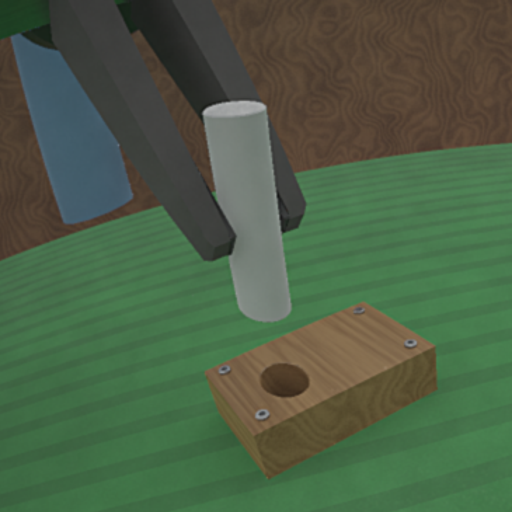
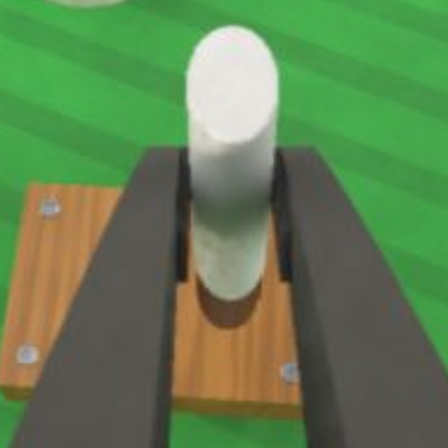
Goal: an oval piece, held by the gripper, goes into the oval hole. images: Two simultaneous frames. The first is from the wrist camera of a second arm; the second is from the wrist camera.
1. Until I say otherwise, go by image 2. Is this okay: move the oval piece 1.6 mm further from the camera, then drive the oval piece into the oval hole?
No. Tilt the oval piece's tail end 7° nearer to the camera, pivoting on its tip. Roll it 3° clockwise, as seen from its tail end. Then make that move, and guide it straight in.
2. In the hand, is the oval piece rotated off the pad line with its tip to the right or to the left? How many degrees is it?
0°
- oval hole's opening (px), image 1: (284, 378)
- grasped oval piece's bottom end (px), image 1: (264, 305)
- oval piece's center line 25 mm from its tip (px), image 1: (250, 224)
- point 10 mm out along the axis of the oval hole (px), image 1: (277, 350)
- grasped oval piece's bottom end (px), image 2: (230, 247)
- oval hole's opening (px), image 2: (229, 278)
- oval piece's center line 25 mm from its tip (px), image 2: (231, 182)
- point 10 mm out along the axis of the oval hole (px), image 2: (229, 263)
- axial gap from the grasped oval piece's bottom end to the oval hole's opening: 24.4 mm
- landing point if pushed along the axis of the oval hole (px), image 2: (228, 286)
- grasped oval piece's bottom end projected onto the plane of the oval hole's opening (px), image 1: (281, 376)
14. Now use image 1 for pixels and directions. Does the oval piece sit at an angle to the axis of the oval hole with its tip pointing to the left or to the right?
left
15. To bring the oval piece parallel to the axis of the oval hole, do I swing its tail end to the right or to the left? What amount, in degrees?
3° left
